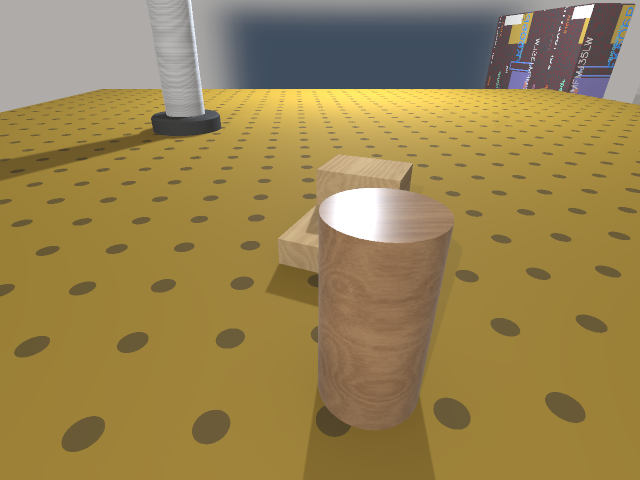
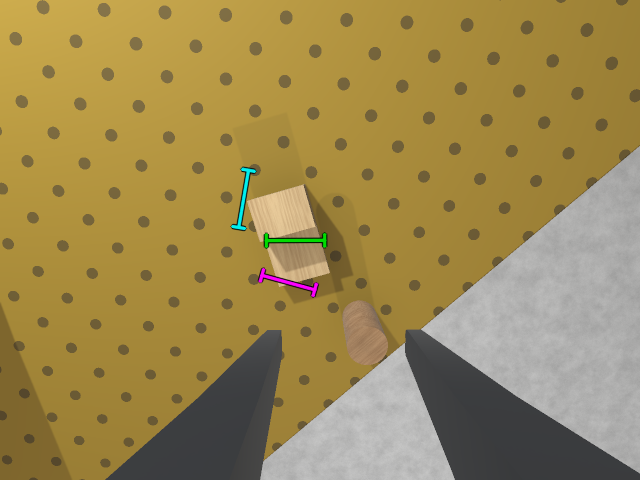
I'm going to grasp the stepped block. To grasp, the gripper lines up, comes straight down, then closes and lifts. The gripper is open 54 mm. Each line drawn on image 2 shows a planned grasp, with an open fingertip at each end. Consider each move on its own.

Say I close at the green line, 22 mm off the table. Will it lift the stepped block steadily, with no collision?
No.

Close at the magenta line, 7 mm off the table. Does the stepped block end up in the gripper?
No
